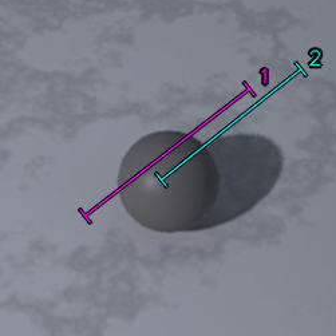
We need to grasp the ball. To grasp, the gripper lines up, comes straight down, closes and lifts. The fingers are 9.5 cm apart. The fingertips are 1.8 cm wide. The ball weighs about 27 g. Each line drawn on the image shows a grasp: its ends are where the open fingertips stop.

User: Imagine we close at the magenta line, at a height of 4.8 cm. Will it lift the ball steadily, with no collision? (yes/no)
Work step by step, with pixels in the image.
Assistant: Open fingertips: [85, 216] and [249, 89]
Way in: clear.
Between the pads: nothing. They close 0.4 cm short of it.
Answer: no
